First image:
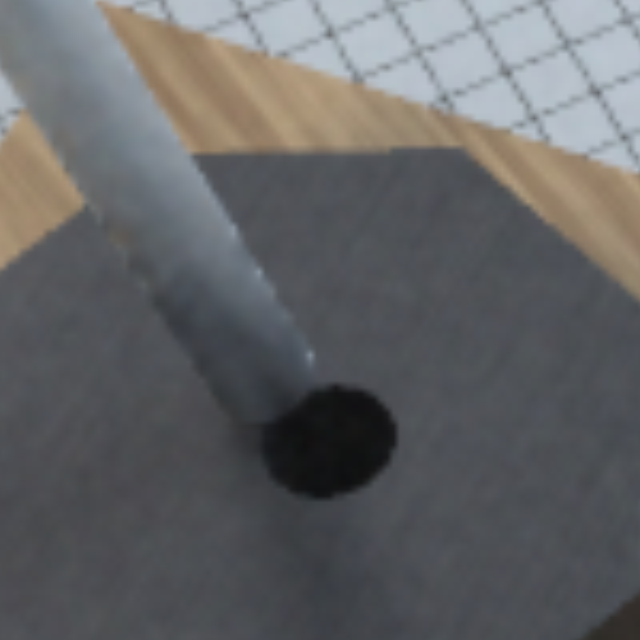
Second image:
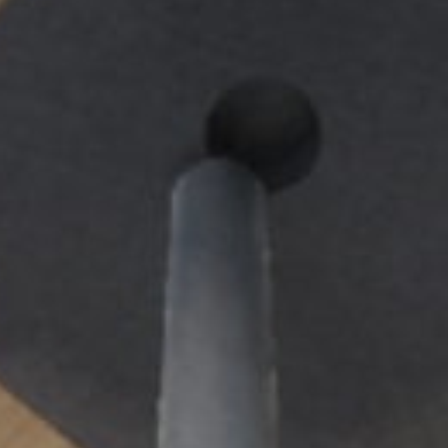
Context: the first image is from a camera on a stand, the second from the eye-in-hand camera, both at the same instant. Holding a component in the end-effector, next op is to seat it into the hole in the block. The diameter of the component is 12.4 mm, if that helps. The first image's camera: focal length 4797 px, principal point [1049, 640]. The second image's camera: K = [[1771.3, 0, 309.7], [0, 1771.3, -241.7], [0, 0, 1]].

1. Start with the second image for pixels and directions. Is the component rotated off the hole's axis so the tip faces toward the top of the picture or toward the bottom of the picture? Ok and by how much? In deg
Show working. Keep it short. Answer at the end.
Tip at [218, 201]
50 mm back along its center line: [218, 413]
If it were straight, that would be at [219, 331]
The difference has a component of 84.2 px toward the bottom of the picture
At about 9.35 px/mm, that's 84.2 / 9.35 = 9.0 mm
Its rear end leans asin(9.0 / 50) = 10° that way, so its tip points toward the top of the picture
Final answer: 10° up
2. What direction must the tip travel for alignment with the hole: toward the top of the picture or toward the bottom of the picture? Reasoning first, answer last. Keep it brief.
Tip at [218, 201], hole at [263, 136]
Gap along the axis ≈ 3.1 mm
Pushed straight in, it lands at [218, 195]
Its miss has a component of 58.6 px toward the bottom of the picture
Scale that way ≈ 7.33 px/mm
Offset = 58.6 / 7.33 = 8.0 mm
Final answer: Up
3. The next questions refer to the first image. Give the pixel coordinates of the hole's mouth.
[328, 441]
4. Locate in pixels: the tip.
[266, 380]
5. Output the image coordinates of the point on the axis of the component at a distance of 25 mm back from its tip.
[184, 252]
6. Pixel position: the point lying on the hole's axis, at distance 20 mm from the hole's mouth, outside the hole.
[296, 341]
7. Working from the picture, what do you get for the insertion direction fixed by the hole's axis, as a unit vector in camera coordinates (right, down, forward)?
[0.06, 0.53, 0.85]
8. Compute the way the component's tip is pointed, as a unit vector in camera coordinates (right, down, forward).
[0.23, 0.53, 0.81]
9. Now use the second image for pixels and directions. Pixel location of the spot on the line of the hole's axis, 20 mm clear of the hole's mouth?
[267, 174]
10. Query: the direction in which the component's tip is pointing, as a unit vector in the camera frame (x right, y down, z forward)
[-0.05, -0.21, 0.98]
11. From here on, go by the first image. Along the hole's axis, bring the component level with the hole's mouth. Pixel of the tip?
[271, 395]
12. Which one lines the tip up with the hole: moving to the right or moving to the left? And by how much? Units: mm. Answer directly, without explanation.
4.7 mm right
